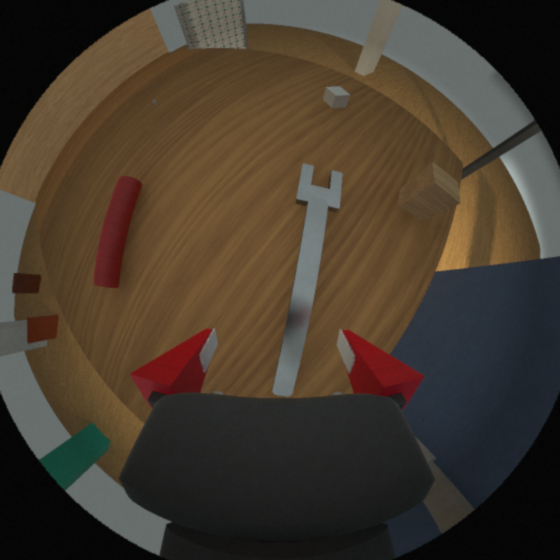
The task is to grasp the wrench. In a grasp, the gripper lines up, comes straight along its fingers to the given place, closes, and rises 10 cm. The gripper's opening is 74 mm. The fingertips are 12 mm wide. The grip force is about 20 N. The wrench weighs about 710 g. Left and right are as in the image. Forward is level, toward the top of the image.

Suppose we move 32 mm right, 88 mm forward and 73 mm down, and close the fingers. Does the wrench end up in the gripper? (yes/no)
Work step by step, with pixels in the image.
Open fingertips: [272, 229] and [343, 231]
Their height above the table: 19 mm
Way in: clear.
Between the pads: nothing. They close 4 mm short of it.
Answer: no
